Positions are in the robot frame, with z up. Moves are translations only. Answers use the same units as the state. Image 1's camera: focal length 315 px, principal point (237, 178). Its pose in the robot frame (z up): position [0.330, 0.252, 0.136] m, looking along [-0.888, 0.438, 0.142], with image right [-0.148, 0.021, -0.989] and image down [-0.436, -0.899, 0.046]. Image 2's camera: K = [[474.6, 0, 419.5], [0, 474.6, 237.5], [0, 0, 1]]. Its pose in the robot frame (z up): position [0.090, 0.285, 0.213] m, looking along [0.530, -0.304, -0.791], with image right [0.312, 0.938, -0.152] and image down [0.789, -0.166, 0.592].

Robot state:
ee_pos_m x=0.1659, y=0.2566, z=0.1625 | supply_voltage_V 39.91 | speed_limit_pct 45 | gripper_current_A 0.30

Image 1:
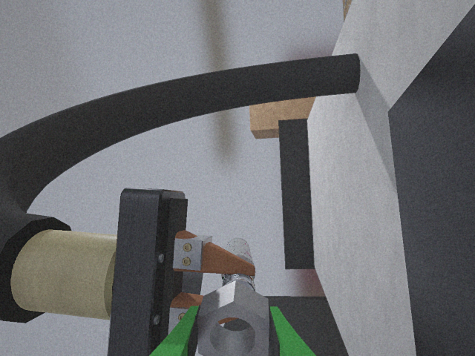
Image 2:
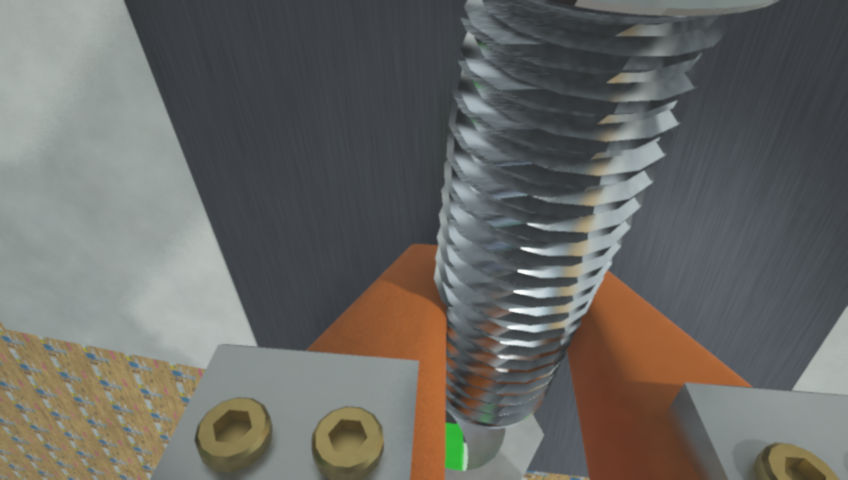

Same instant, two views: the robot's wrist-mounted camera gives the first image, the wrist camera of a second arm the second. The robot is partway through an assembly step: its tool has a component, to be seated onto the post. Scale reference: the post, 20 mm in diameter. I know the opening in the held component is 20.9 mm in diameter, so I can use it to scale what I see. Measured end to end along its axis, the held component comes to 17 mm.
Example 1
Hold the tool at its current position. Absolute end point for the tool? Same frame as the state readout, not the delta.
x=0.1659, y=0.2566, z=0.1625
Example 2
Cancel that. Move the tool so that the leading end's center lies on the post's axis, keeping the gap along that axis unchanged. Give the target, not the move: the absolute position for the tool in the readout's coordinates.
x=0.1673, y=0.2607, z=0.1607
